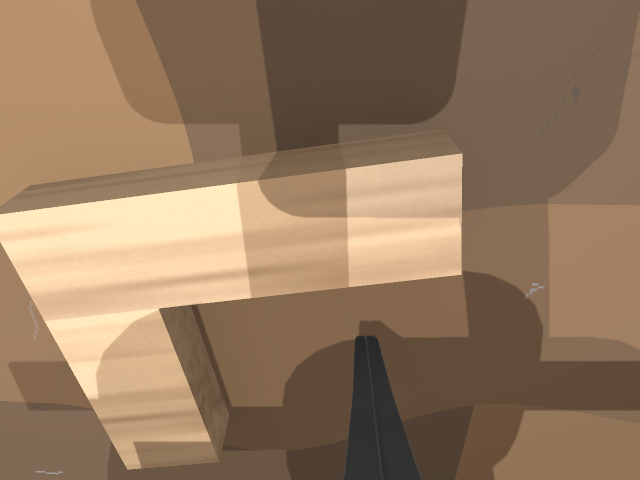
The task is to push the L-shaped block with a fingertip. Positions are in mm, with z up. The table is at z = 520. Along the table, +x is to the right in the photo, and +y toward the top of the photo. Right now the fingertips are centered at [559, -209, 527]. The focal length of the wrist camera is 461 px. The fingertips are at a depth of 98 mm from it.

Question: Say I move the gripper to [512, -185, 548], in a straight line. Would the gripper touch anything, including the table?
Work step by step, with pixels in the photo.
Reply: Path of the gripper's tip: [365, 346] to [65, 320]
Height above the table: 7 mm to 28 mm
Nothing is in the way.
Answer: No

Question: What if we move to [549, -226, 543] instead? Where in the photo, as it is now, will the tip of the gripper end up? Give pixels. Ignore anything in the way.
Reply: [320, 465]

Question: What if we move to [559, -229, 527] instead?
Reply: [361, 410]

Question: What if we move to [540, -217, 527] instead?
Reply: [281, 374]
